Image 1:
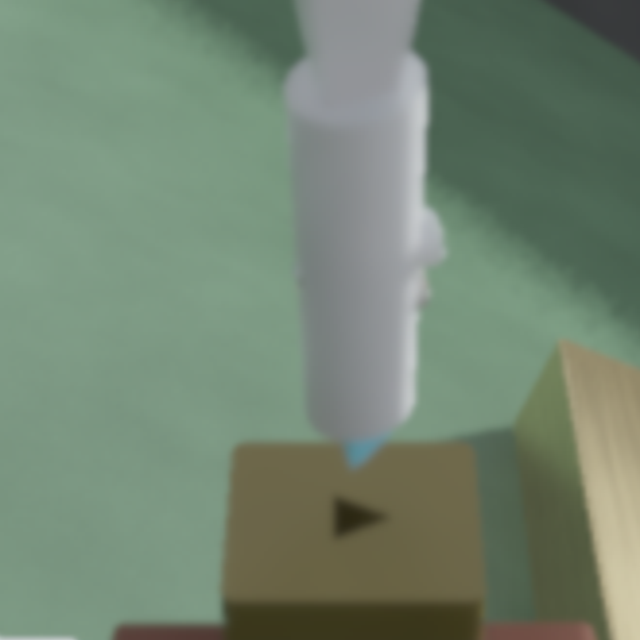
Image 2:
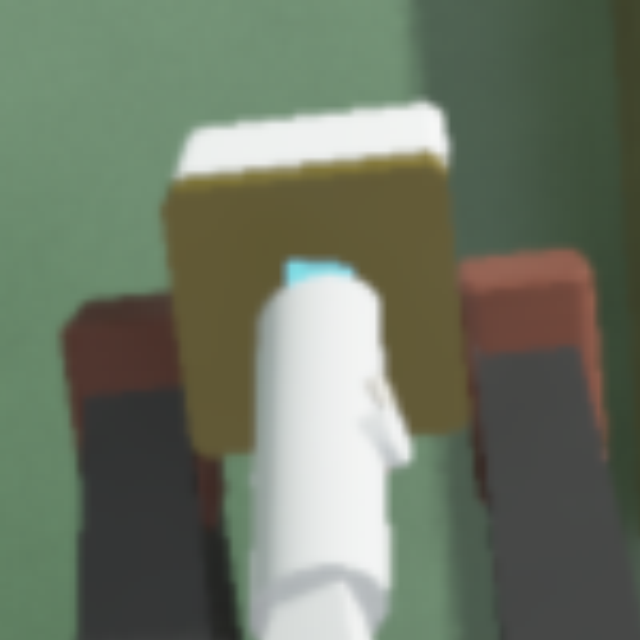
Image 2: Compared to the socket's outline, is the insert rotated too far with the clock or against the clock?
against
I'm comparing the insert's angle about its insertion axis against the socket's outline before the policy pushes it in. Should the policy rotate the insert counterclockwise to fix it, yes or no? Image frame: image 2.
No.
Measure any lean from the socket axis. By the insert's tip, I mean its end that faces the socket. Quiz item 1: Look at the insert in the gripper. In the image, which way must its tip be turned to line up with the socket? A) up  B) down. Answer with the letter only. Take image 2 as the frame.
B
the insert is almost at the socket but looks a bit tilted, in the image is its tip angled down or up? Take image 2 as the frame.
its tip is angled up.
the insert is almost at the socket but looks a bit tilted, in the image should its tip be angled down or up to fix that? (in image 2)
its tip should be angled down.
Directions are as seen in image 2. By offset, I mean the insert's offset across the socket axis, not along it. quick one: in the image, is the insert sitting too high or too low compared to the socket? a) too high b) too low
a
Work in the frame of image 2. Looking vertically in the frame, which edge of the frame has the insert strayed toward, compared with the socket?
The top edge
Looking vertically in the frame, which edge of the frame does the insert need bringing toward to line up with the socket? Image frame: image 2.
The bottom edge
